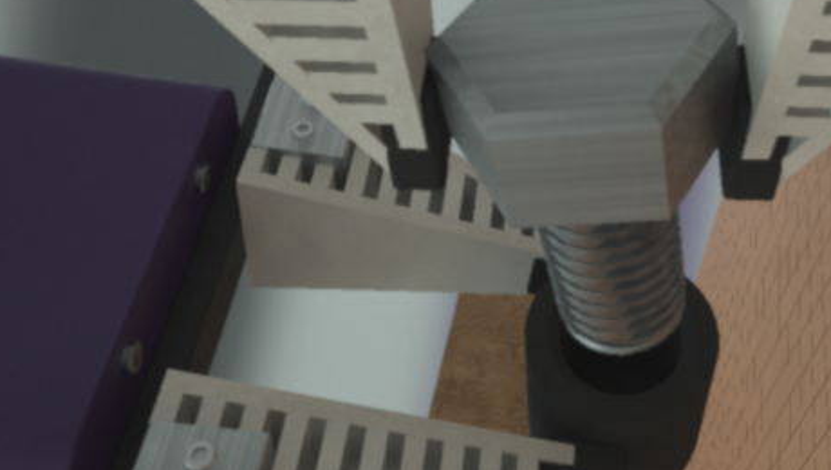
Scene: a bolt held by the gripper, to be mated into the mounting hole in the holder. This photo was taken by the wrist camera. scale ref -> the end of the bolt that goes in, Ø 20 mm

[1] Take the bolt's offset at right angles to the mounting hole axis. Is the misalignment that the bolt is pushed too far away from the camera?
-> No
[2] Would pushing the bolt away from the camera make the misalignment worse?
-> No
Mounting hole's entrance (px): (621, 332)
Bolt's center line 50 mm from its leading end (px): (581, 58)
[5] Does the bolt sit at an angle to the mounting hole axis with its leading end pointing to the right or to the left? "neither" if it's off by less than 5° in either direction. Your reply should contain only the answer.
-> Right
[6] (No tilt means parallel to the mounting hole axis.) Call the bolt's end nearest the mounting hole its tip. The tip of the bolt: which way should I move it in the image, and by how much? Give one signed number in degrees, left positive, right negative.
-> 8°
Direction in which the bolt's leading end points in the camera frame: [0.13, 0.69, 0.71]
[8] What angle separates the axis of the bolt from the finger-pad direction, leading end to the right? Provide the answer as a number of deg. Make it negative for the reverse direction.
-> +8
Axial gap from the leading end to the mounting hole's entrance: 15.5 mm
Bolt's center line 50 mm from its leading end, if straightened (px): (644, 61)
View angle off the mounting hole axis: 31°
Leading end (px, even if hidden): (622, 301)
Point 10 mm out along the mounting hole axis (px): (624, 299)
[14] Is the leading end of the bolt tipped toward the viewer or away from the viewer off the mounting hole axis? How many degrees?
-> 0°
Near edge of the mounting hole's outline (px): (616, 388)
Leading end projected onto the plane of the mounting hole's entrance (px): (617, 353)
